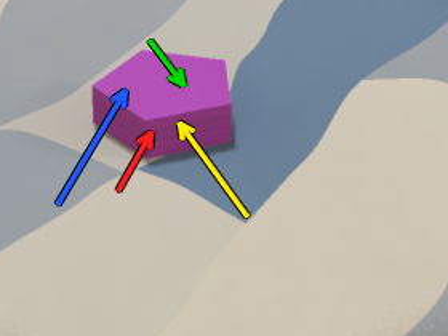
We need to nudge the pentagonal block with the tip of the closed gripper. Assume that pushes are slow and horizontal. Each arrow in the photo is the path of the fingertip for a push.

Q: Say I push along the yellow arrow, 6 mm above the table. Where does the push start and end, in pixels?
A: From (246, 215) to (179, 123)

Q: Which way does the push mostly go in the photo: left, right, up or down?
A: up

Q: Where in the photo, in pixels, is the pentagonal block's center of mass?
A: (167, 102)

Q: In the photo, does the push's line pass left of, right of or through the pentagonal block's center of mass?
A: Through it

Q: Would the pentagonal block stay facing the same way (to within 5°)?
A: Yes.
